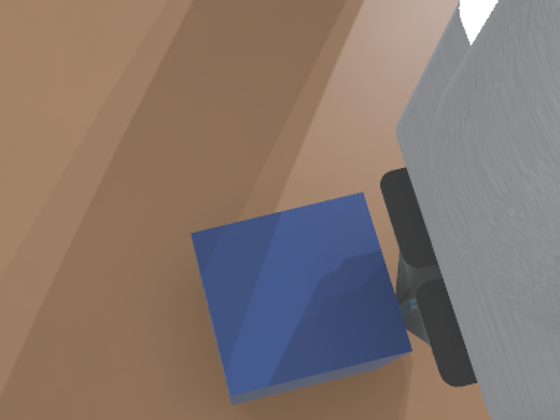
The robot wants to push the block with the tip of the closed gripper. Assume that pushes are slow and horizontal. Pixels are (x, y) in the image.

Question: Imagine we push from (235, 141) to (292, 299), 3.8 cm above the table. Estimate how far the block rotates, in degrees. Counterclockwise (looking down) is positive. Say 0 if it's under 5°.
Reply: 0
